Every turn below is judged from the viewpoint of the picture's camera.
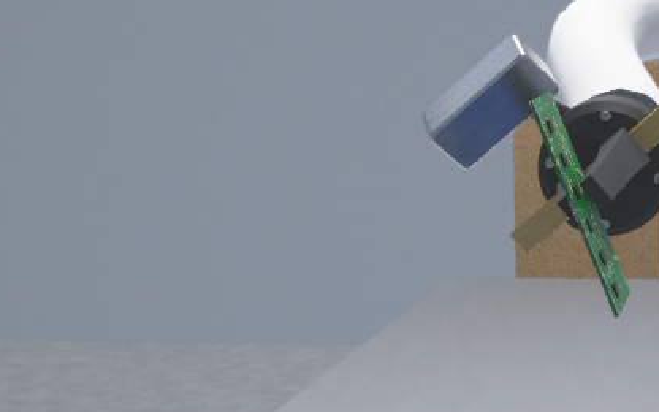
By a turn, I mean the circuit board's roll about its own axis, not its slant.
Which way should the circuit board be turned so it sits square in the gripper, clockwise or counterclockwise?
Counterclockwise
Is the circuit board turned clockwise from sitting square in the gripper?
Yes
